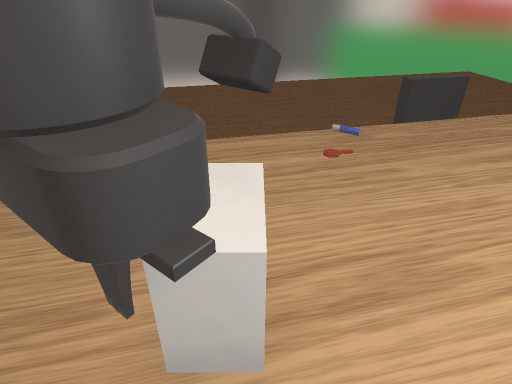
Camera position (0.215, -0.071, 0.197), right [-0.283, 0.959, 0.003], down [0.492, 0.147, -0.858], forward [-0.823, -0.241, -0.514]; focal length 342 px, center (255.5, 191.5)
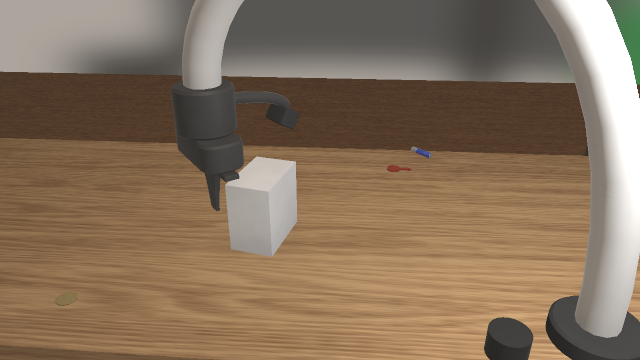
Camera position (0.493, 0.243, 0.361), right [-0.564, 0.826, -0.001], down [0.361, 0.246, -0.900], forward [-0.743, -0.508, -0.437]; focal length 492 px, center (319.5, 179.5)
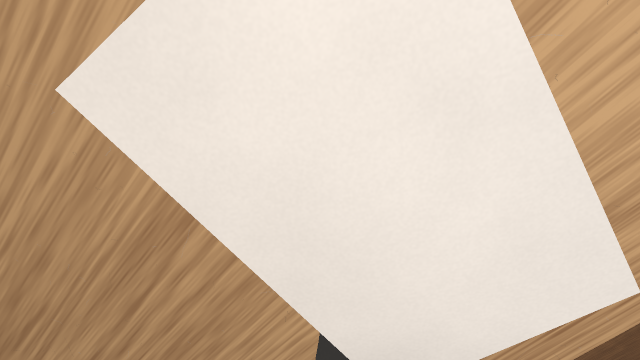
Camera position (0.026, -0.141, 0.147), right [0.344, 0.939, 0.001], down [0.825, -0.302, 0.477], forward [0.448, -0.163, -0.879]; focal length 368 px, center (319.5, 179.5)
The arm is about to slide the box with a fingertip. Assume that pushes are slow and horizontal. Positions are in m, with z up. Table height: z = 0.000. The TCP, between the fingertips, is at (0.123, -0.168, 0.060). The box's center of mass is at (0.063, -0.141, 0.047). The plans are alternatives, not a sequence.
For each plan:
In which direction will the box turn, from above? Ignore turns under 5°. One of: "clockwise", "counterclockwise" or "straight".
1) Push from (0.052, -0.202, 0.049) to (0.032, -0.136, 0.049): clockwise
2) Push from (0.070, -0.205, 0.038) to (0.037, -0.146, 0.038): clockwise
